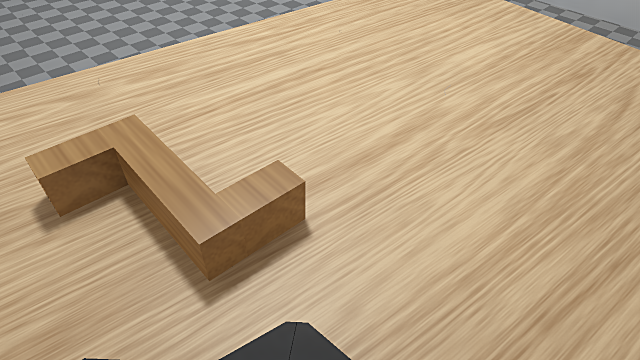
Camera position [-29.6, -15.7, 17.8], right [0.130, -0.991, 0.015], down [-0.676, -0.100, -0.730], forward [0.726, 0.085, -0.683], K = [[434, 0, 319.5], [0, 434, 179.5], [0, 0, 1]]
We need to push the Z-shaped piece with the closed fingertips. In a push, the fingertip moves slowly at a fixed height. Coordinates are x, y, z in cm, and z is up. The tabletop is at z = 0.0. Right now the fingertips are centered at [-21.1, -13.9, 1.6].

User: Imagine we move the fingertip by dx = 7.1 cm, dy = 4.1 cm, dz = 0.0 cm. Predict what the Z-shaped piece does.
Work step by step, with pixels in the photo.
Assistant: The push goes from [296, 326] to [243, 193].
In the photo, it goes mostly up.
The center of mass is at [167, 188].
The push's line passes right of the center of mass.
Pushing up, right of the center of mass, turns it counterclockwise.
Answer: It slides, and turns counterclockwise by about 10° (seen from above).
